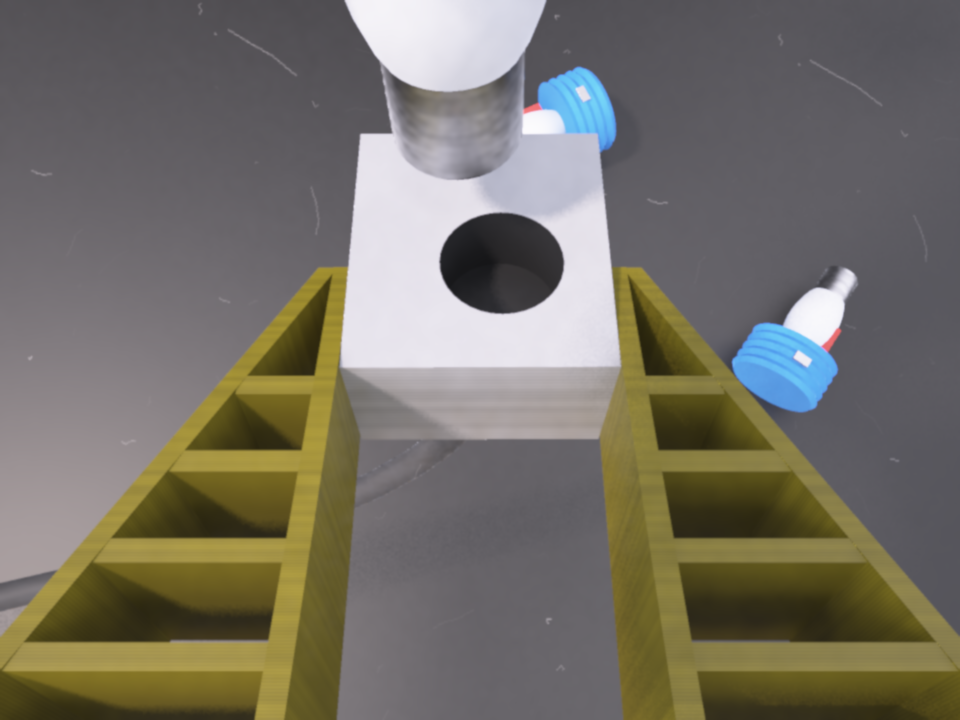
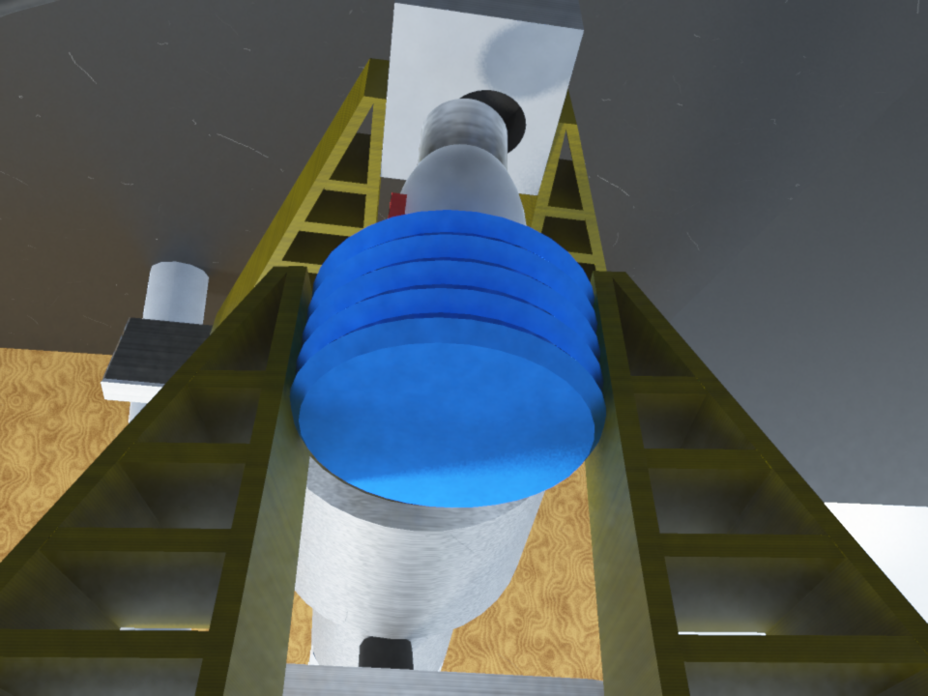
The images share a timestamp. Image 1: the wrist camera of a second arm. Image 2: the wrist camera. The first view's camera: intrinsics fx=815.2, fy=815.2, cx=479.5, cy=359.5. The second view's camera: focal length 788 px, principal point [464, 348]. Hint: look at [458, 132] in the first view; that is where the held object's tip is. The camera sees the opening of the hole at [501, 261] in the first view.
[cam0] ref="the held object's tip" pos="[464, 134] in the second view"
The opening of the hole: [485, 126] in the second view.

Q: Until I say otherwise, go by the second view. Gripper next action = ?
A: Shift the held object 3.0 mm right and 6.5 mm to the far side. Then push it straight in.
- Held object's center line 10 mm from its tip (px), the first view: [451, 39]
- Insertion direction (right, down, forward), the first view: [0.00, 0.49, 0.87]
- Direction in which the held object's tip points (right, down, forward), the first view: [0.03, 0.48, 0.87]
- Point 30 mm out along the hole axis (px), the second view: [488, 268]
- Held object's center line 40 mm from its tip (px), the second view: [450, 370]
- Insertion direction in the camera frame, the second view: [0.00, -0.77, 0.64]
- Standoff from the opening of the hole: 11.1 mm
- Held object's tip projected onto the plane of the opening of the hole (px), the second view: [464, 87]
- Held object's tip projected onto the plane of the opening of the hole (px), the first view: [460, 213]

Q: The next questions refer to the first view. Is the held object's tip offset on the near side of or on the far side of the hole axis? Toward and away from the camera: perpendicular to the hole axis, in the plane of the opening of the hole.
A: Far side

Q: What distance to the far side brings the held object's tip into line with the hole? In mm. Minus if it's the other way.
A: -5.9

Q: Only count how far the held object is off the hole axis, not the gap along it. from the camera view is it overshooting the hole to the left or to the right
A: to the left

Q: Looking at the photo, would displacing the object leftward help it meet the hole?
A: No
